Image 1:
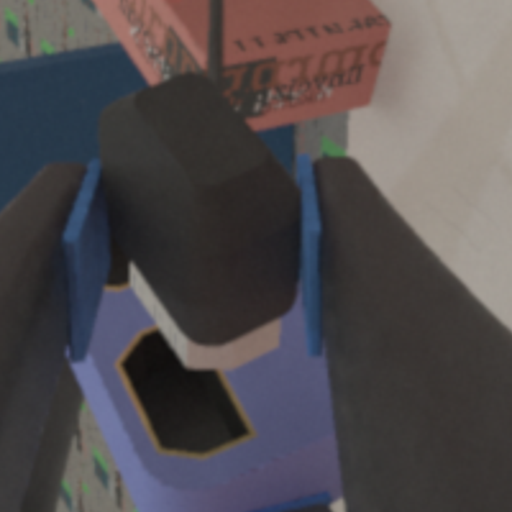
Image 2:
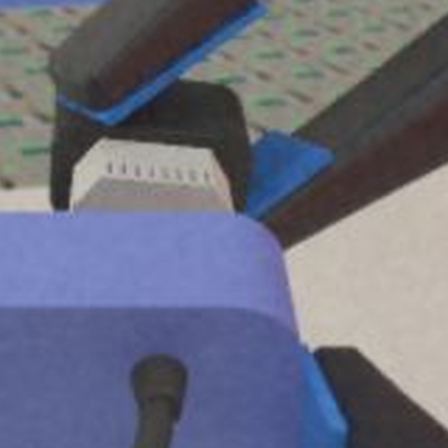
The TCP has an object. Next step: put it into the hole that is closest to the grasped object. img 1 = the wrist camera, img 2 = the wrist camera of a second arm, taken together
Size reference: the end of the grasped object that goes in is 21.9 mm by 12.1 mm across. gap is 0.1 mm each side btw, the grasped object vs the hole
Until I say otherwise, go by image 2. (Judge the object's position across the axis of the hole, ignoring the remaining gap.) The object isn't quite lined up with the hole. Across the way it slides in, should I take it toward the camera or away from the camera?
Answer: toward

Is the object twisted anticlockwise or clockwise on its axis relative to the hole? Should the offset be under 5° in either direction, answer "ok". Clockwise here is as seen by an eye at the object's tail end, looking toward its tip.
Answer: anticlockwise

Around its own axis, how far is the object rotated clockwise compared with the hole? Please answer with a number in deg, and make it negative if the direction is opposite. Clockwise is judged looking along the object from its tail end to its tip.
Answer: -6.3

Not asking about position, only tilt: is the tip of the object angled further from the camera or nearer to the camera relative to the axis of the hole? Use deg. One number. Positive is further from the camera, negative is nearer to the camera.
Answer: -2.6

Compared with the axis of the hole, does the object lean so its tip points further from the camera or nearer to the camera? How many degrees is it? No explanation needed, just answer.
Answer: nearer, 2.6°
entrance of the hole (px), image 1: (179, 389)
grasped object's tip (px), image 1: (197, 308)
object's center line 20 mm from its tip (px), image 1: (198, 211)
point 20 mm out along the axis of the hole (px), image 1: (173, 307)
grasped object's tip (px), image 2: (153, 220)
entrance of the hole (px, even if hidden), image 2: (152, 277)
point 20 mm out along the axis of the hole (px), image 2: (147, 194)
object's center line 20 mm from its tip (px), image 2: (148, 153)
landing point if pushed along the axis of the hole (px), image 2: (158, 298)
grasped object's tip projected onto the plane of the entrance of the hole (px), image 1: (201, 385)
